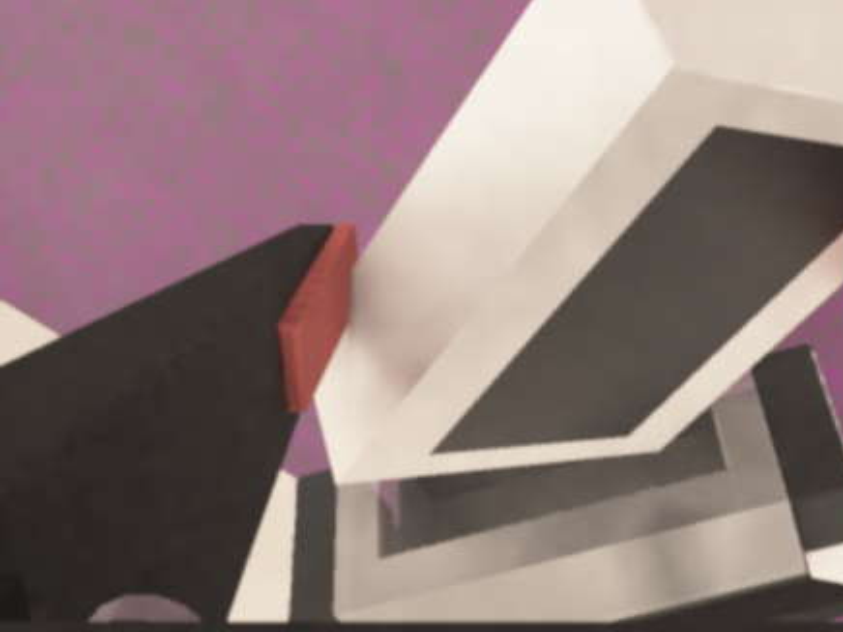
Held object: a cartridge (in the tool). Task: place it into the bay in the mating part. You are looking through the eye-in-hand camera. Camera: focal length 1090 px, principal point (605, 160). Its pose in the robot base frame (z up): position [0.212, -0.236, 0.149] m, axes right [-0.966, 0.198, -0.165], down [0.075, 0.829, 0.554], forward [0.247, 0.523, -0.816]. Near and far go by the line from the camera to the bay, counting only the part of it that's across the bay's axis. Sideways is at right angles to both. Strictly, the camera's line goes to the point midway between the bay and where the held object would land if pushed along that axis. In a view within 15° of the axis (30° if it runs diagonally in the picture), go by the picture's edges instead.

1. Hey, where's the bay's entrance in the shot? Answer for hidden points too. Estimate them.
(544, 449)

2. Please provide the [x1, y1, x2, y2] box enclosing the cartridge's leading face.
[300, 341, 657, 486]

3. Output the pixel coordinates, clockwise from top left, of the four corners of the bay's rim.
(381, 435), (697, 351), (726, 466), (381, 554)

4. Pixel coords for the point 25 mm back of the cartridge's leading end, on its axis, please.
(600, 280)

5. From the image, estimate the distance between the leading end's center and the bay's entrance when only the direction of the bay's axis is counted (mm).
17 mm

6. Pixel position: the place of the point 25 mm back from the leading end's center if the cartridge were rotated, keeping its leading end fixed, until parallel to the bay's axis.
(418, 280)

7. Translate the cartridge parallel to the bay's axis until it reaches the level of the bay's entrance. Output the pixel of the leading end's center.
(531, 469)

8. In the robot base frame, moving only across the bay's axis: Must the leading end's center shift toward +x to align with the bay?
no

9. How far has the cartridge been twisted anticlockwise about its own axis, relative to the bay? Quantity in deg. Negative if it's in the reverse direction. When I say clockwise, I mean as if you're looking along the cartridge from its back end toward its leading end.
15

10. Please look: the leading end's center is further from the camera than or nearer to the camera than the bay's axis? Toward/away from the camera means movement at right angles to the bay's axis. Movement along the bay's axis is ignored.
nearer

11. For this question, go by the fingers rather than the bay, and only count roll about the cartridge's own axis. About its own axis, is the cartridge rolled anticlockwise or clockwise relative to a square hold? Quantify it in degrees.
anticlockwise, 25 degrees

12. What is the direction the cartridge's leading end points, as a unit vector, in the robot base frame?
[0.69, 0.72, 0.00]

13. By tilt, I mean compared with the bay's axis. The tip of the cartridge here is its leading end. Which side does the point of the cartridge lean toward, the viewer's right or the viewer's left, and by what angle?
The viewer's left, 42°

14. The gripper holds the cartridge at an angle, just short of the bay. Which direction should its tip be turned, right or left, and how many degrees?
Right, 42 degrees

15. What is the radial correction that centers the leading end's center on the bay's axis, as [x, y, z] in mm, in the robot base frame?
[-1.4, -0.7, -2.7]

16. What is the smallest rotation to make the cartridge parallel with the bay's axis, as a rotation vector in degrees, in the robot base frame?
[-11, 11, 43]
